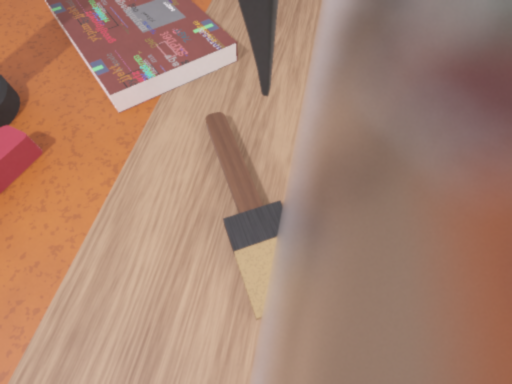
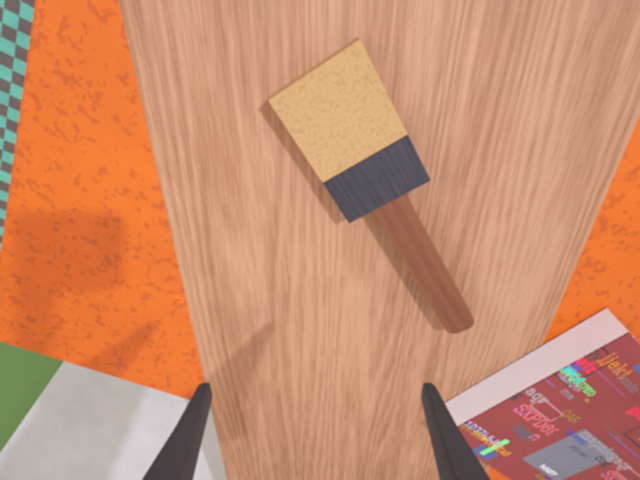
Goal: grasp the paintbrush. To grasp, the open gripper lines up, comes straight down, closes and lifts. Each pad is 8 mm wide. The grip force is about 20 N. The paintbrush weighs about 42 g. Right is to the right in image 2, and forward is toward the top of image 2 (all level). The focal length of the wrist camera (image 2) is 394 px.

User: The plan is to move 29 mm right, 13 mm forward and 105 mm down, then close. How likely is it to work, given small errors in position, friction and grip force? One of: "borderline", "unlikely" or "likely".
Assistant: borderline
